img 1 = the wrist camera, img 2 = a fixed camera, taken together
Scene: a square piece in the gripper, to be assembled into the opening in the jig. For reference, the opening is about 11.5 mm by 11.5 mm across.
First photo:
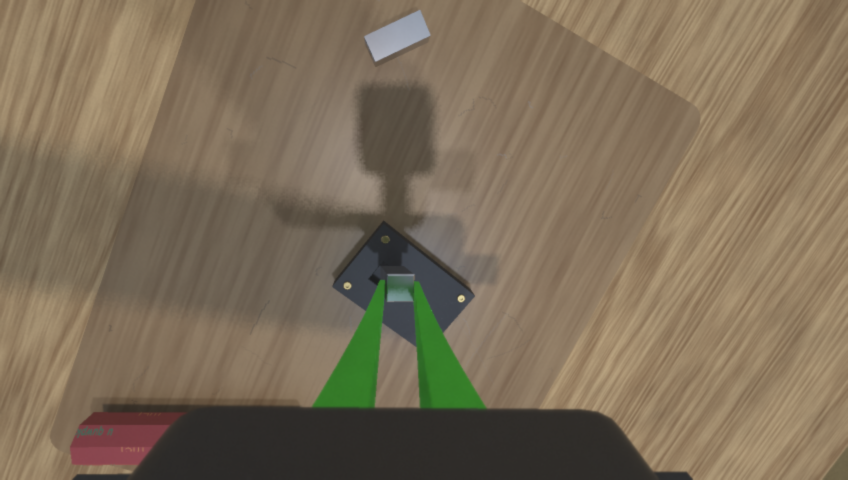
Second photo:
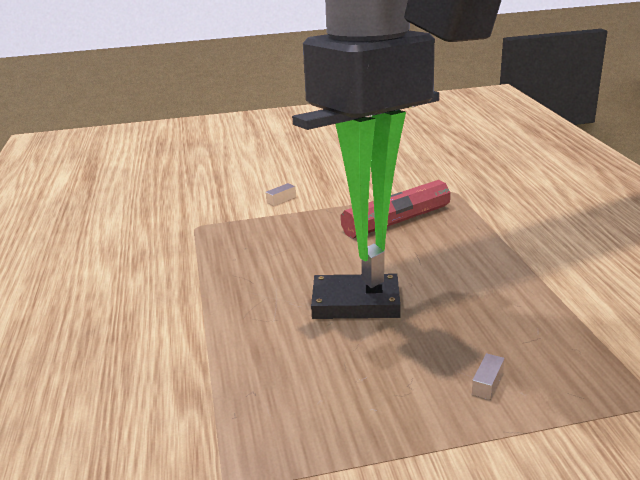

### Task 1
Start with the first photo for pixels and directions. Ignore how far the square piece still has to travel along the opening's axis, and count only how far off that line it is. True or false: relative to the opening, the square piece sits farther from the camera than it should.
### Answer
False
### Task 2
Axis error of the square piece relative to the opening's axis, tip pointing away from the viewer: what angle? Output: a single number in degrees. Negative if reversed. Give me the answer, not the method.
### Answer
9
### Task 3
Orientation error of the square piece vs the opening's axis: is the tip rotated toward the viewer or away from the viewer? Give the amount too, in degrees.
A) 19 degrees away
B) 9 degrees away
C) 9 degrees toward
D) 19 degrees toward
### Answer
B
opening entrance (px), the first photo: [384, 277]
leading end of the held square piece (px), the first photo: [391, 277]
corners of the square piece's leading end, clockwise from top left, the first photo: [380, 265], [403, 265], [403, 288], [380, 289]
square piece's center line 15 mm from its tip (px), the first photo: [396, 282]
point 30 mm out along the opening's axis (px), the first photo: [385, 298]
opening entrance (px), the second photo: [374, 288]
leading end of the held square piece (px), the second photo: [372, 280]
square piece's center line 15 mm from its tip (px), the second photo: [372, 264]
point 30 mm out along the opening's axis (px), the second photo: [373, 251]
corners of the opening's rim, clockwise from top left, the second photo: [365, 284], [381, 284], [382, 292], [366, 293]
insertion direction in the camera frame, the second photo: [0.05, 0.88, 0.47]
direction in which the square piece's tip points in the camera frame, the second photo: [0.04, 0.78, 0.63]
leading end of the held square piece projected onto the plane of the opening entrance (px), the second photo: [372, 291]
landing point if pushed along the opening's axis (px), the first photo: [391, 271]
